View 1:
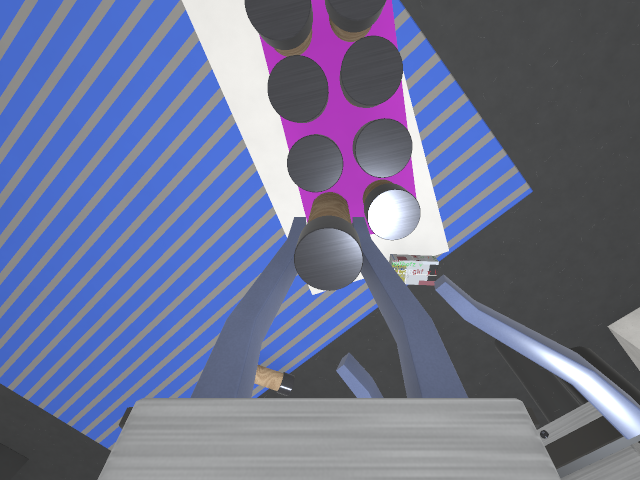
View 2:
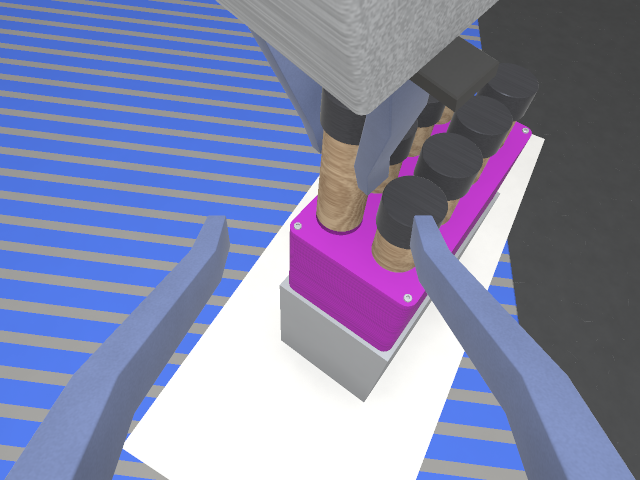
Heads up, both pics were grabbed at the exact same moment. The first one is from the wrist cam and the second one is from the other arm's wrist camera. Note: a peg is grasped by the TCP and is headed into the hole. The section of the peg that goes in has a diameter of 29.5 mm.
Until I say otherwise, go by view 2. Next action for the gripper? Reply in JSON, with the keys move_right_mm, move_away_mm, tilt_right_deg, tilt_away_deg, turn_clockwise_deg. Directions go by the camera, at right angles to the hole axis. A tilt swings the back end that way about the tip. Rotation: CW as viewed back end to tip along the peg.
{"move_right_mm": 0.1, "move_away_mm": 0.0, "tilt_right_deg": 0, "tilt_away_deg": 0, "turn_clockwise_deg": 0}
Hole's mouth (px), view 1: (330, 209)
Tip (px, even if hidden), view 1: (330, 209)
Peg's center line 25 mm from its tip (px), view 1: (329, 218)
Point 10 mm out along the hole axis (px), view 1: (330, 212)
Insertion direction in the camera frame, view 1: [0.00, -0.33, 0.94]
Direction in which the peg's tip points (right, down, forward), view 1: [0.01, -0.33, 0.94]
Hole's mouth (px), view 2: (339, 215)
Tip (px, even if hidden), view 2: (339, 213)
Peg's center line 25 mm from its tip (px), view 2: (343, 188)
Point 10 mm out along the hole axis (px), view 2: (341, 206)
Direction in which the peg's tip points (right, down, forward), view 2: [-0.06, 0.54, 0.84]
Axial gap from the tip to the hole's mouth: 1.8 mm
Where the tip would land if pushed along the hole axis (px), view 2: (339, 215)
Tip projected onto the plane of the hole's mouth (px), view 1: (330, 209)
